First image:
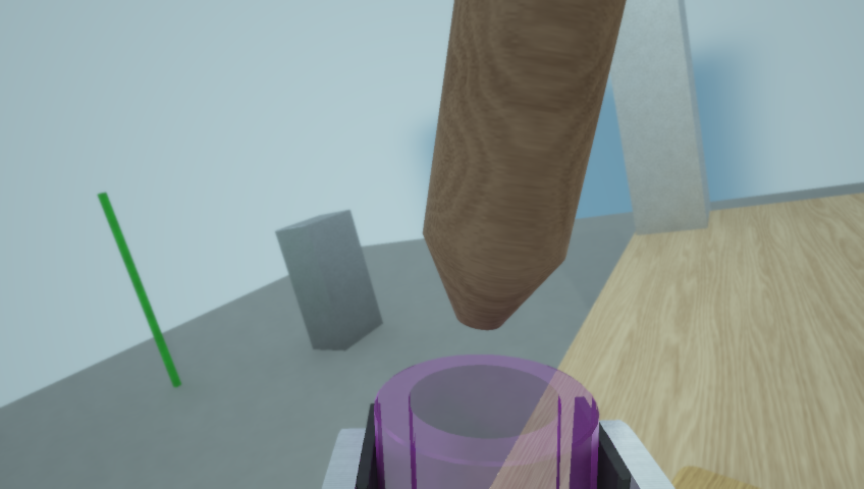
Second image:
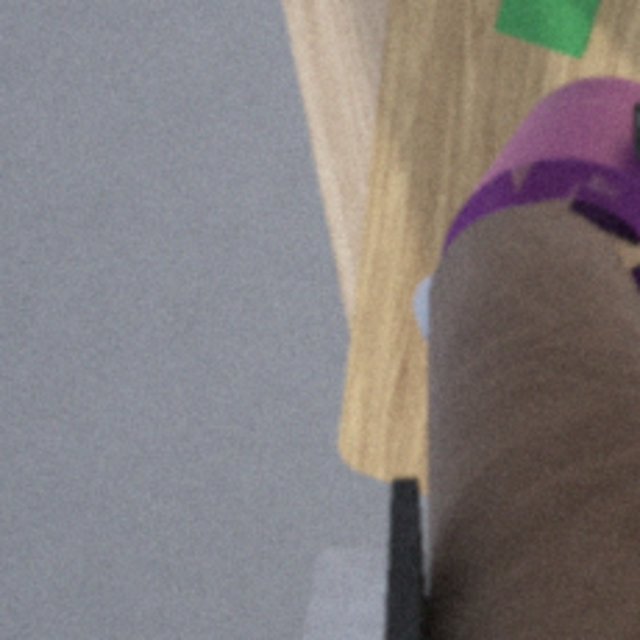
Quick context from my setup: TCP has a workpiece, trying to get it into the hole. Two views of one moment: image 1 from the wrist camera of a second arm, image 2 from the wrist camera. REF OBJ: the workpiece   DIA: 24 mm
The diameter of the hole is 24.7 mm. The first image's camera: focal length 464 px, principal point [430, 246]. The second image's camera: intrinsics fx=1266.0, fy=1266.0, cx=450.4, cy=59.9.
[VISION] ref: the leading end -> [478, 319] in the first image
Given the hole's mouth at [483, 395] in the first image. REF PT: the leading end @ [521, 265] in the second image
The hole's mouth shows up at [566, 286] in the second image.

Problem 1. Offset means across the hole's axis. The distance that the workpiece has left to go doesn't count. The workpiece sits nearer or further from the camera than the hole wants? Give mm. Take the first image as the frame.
Further, 7.6 mm.
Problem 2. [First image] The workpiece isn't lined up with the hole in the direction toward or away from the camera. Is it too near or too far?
Too far
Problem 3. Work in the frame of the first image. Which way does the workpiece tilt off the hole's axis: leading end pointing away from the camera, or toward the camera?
Away
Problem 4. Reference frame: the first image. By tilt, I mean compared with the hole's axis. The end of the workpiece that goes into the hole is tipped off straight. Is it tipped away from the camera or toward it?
away
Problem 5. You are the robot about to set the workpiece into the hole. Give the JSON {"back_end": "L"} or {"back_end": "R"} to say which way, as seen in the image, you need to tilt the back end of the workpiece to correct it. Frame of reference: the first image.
{"back_end": "L"}
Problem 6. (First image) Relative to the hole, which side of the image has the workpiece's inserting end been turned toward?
Left
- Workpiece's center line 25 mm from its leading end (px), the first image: [504, 179]
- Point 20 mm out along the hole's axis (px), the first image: [482, 276]
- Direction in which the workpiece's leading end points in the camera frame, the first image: [-0.14, 0.95, 0.29]
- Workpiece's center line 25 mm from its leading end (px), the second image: [538, 338]
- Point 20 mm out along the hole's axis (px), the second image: [549, 339]
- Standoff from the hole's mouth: 10.6 mm
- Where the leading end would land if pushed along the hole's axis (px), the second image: [532, 241]
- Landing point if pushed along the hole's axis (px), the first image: [479, 375]
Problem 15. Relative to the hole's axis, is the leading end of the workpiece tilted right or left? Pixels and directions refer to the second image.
Left
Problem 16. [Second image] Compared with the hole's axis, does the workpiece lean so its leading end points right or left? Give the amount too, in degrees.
12° left
